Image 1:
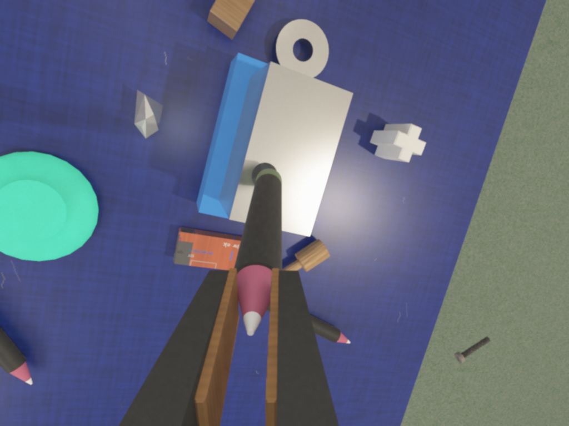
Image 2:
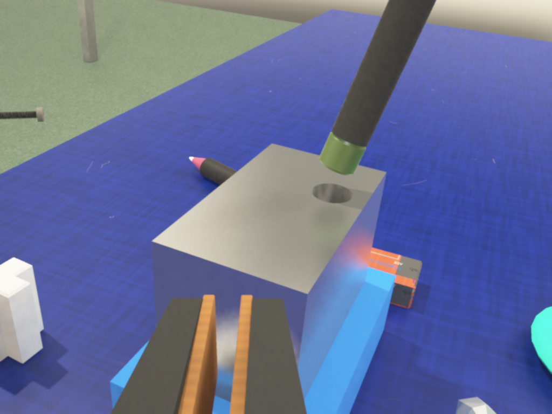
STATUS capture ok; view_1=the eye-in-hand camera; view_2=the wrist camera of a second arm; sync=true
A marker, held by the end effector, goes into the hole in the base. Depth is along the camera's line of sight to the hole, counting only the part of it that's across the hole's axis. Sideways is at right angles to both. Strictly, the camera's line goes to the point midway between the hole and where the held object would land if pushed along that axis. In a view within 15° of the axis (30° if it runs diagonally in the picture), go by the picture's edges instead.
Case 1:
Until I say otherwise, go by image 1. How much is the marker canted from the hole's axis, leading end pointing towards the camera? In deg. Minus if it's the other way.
-10
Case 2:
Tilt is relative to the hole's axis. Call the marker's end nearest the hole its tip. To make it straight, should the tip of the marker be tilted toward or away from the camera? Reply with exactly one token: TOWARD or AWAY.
TOWARD
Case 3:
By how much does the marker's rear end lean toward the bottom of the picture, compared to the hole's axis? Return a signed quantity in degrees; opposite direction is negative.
+15
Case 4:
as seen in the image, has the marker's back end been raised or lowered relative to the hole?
it's been lowered.
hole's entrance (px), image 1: (264, 175)
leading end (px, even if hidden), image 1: (269, 180)
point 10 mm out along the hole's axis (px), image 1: (269, 178)
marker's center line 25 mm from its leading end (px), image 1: (267, 196)
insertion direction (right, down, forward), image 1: [-0.29, -0.23, 0.93]
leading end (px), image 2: (335, 167)
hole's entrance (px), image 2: (332, 193)
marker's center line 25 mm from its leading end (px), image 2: (367, 99)
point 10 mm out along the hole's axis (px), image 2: (335, 167)
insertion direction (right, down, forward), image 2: [-0.07, 0.86, 0.50]
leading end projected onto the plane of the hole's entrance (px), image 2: (332, 191)
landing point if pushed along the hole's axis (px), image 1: (264, 178)
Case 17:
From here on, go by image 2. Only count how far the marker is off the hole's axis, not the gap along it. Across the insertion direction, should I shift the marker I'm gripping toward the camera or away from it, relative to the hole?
I should shift it toward the camera.
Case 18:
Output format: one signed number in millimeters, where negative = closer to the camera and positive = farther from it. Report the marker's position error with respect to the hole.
1.1
